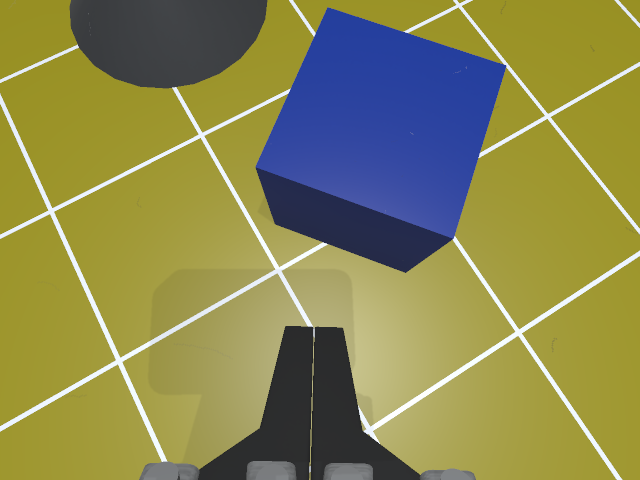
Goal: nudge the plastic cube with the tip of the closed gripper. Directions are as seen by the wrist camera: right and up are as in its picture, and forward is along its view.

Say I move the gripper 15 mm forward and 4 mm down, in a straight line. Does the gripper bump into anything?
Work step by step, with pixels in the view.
Path of the gripper's tip: (313, 353) to (313, 351)
Height above the table: 36 mm to 20 mm
Nothing is in the way.
Answer: No.
